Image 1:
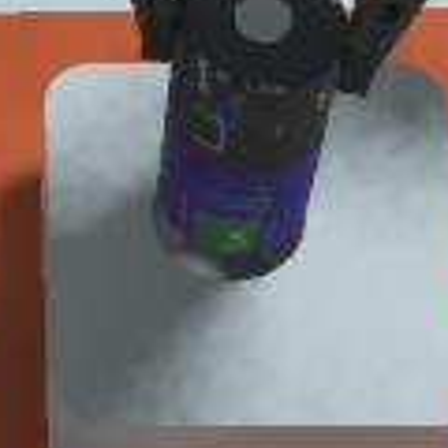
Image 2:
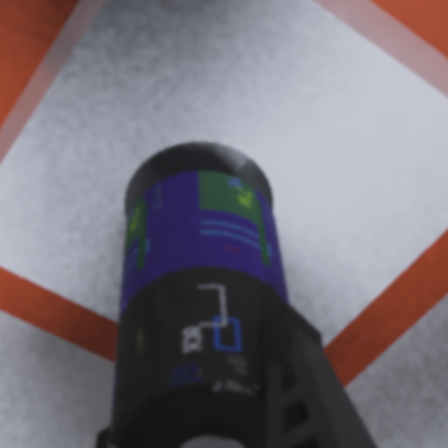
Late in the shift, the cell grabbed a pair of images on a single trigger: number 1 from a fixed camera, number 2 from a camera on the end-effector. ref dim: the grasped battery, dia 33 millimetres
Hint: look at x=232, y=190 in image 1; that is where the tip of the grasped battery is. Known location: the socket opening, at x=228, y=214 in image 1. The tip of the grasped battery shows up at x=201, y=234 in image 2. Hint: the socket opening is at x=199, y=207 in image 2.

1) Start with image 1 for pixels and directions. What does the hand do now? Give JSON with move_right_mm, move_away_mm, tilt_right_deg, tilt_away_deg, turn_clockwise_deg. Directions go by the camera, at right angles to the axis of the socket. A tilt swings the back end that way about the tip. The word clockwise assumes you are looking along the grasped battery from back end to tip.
{"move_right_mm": 0.0, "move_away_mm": 0.4, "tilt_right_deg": 0, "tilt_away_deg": 0, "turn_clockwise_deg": 0}
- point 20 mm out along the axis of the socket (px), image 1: x=237, y=165
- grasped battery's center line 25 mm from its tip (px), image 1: x=244, y=126
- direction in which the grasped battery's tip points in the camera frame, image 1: [0.05, 0.55, 0.83]
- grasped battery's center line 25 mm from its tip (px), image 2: x=204, y=309
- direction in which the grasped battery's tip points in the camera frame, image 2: [-0.04, -0.61, 0.79]
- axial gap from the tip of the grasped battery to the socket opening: 11 mm
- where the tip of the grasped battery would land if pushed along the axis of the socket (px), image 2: x=200, y=208
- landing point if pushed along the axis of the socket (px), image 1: x=228, y=216

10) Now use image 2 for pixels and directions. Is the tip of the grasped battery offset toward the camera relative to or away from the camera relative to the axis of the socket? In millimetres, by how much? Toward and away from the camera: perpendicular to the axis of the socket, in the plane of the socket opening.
0 mm

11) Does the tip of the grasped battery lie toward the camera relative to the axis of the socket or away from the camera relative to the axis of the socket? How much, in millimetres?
0 mm
